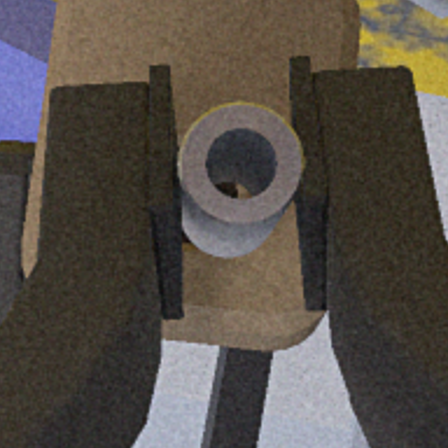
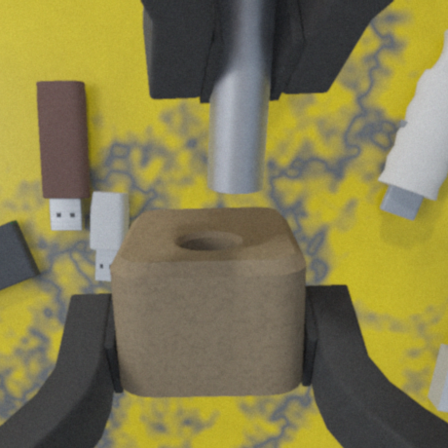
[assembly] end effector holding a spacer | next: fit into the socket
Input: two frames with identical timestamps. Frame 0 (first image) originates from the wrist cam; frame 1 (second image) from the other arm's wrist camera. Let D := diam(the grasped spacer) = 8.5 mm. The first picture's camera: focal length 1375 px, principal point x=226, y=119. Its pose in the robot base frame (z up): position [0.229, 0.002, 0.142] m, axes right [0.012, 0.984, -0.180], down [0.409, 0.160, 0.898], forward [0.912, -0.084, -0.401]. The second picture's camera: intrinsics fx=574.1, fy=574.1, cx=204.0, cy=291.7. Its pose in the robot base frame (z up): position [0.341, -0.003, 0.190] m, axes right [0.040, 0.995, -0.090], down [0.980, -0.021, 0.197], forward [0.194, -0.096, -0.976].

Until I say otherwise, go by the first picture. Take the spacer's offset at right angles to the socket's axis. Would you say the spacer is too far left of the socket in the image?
No
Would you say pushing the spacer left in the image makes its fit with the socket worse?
No
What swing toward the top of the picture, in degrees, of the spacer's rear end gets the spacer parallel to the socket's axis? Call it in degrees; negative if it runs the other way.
4
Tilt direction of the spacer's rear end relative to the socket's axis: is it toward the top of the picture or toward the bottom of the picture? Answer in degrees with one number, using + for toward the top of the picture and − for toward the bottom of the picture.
-4
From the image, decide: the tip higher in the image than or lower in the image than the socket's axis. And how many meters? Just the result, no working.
lower, 0.0032 m
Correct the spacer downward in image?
No
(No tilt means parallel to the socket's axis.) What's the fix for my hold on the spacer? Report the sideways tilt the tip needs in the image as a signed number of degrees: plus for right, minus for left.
3°
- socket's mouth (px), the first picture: x=187, y=192
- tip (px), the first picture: x=227, y=209
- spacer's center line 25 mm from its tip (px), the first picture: x=239, y=171
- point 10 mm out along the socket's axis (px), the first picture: x=182, y=171
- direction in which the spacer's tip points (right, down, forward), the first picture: [-0.03, 0.17, 0.99]
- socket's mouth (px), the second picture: x=208, y=240
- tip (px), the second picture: x=235, y=186
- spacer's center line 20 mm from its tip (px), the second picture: x=242, y=43
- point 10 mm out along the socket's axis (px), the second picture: x=207, y=179
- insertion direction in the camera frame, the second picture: [0.03, 0.93, 0.37]
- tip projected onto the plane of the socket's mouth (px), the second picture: x=235, y=244
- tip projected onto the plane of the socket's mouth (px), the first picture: x=229, y=226
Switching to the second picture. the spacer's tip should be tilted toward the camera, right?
yes
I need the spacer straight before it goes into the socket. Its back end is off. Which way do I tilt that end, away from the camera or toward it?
Away from the camera.
